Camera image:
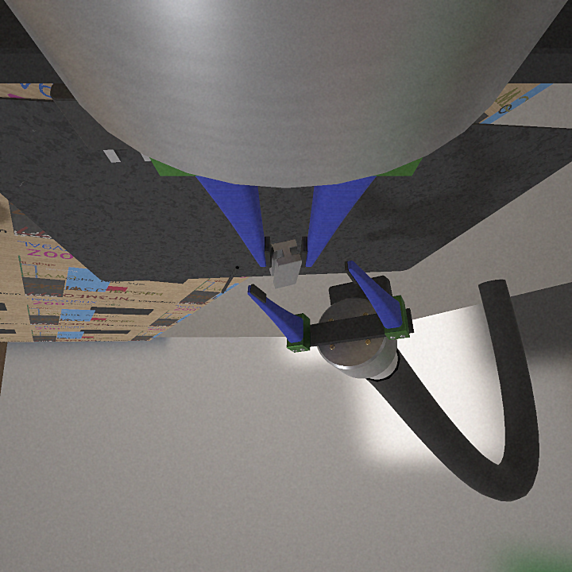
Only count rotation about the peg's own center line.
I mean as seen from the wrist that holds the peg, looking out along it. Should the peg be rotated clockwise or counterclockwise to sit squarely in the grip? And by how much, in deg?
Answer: clockwise, 16°

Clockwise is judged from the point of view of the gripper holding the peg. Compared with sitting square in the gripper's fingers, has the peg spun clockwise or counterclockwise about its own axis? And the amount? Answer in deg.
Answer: counterclockwise, 16°

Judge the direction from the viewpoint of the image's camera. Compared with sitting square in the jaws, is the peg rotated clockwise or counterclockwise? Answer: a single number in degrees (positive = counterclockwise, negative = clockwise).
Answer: 16
